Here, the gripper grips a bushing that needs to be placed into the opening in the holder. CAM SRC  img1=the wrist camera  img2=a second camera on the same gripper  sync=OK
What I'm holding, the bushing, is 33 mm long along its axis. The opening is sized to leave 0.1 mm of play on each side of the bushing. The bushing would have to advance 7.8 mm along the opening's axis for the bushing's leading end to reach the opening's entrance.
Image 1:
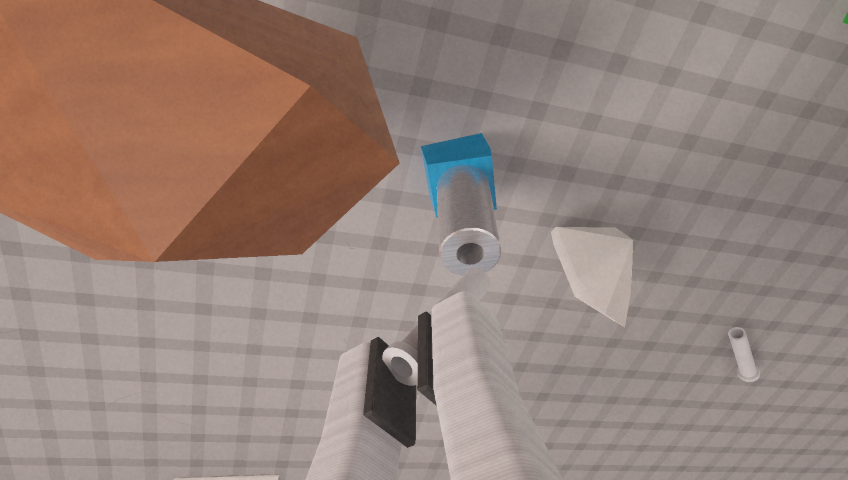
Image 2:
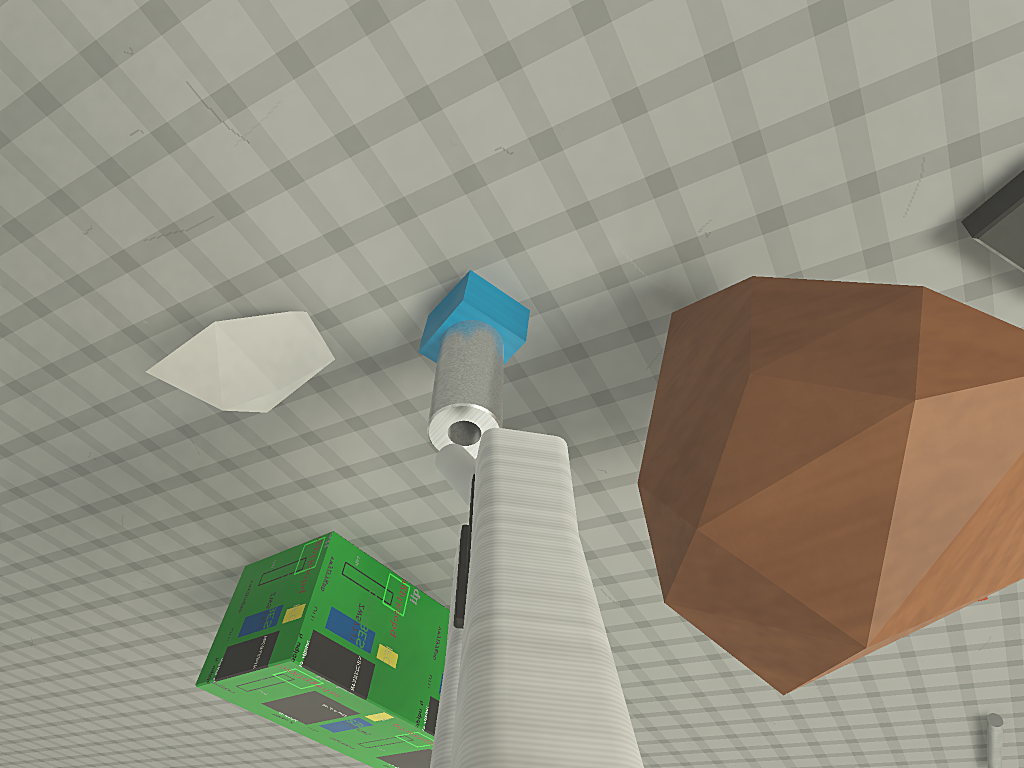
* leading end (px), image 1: (477, 280)
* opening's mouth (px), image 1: (470, 253)
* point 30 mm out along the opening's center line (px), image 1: (480, 346)
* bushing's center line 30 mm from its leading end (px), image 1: (409, 357)
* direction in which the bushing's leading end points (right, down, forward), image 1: [0.52, -0.46, 0.72]
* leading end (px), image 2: (451, 459)
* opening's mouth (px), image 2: (464, 433)
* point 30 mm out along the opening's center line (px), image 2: (454, 553)
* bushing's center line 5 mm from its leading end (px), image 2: (460, 469)
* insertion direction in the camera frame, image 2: [0.00, -0.61, 0.79]
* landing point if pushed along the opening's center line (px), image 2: (454, 432)
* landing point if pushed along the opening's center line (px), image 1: (475, 259)
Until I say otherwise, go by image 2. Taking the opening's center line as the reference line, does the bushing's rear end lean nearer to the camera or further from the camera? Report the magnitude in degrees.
nearer, 22.2°
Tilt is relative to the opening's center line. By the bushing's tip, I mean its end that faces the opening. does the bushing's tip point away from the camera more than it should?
yes
